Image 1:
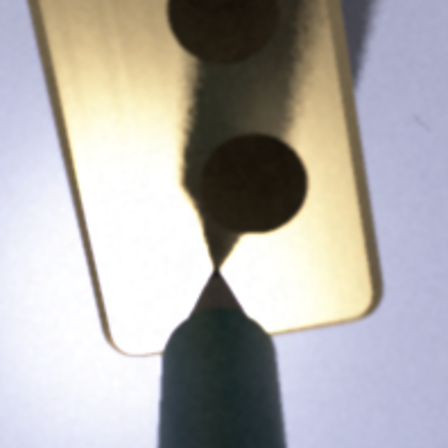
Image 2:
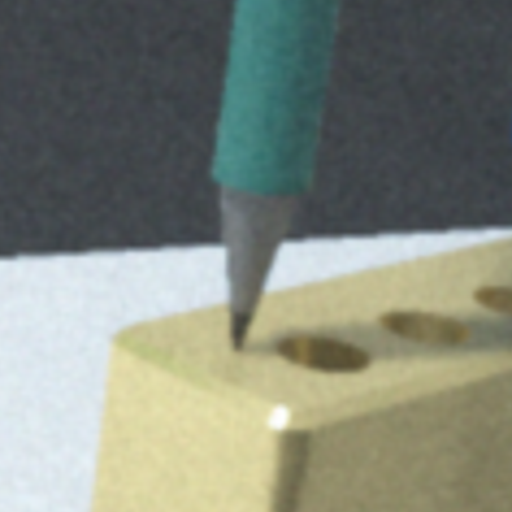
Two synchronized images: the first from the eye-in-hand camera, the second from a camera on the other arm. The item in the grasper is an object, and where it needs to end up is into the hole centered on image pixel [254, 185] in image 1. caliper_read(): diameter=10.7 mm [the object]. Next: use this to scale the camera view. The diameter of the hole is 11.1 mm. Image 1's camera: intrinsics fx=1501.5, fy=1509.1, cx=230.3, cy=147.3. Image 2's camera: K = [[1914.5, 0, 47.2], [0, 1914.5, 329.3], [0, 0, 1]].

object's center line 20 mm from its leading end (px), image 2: (261, 181)
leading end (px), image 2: (236, 349)
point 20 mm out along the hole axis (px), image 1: (262, 263)
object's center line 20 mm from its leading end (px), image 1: (219, 360)
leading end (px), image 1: (216, 271)
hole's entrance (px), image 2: (323, 354)
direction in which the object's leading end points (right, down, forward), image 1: [-0.02, -0.33, 0.95]
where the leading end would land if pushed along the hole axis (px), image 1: (216, 271)
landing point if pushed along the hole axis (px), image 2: (236, 350)

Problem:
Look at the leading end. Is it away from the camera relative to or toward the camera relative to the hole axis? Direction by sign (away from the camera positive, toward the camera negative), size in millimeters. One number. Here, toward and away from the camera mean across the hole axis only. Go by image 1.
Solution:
9.2
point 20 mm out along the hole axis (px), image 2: (351, 187)
